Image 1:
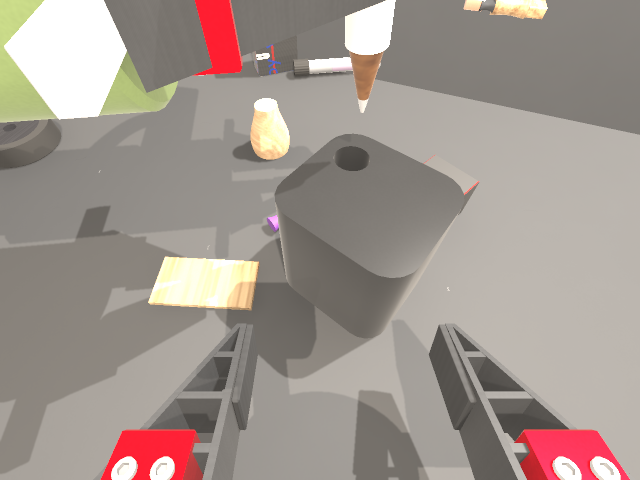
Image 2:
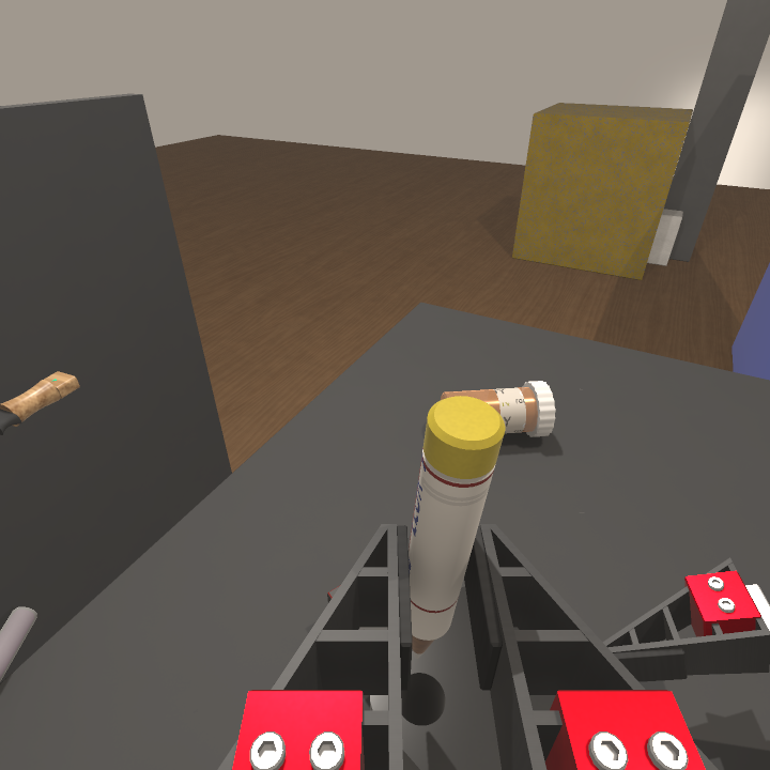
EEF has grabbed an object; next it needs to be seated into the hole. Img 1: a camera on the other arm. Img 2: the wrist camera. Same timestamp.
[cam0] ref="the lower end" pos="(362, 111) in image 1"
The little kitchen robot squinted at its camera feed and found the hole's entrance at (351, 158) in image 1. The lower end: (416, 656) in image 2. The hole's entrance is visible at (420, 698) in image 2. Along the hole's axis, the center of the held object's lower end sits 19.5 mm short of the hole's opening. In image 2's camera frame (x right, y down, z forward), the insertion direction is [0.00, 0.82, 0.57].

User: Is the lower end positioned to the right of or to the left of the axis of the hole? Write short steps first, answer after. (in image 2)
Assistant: Lower end at (416, 656), hole at (420, 698)
Gap along the axis ≈ 19.5 mm
Pushed straight in, it lands at (414, 690)
Its miss has a component of 6.8 px left
Scale that way ≈ 3.46 px/mm
Offset = 6.8 / 3.46 = 2.0 mm
Answer: left
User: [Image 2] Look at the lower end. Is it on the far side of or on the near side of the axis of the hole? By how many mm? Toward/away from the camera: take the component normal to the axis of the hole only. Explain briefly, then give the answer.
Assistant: Image 2: lower end at (416, 656), hole at (420, 698)
Image 1: lower end at (362, 111), hole at (351, 158)
Let g be the gap along the axis, d the offset away from image 2's camera, and s the offset to the right in image 2
s ≈ -2.0 mm
In image 2 it looks 9.5 mm out along the axis: 0.41 g + 0.91 d + 0.01 s = 9.5
In image 1 it looks 16.0 mm out along the axis: 0.75 g + 0.09 d - 0.66 s = 16.0
Solving: g = 19.4 mm, d = 1.7 mm
Answer: far side, 1.7 mm
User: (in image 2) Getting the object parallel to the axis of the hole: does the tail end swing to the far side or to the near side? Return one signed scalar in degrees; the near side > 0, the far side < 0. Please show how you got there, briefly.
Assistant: Lower end at (416, 656)
50 mm back along its center line: (438, 551)
If it were straight, that would be at (425, 535)
The difference has a component of 13.1 px to the near side
At about 3.85 px/mm, that's 13.1 / 3.85 = 3.4 mm
Its tail end leans asin(3.4 / 50) = 4° that way, so its lower end points to the far side
Answer: -4
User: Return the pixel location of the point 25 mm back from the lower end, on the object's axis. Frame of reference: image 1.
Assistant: (367, 37)
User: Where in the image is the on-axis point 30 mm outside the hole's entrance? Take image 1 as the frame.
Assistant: (361, 86)
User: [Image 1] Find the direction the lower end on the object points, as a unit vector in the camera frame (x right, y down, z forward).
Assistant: [0.07, 0.52, 0.85]
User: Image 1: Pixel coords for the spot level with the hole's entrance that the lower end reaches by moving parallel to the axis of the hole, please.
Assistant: (356, 154)
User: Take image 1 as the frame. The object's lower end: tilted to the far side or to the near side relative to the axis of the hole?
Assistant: far side
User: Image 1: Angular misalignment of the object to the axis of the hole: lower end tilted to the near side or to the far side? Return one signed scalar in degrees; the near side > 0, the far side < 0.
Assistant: -4
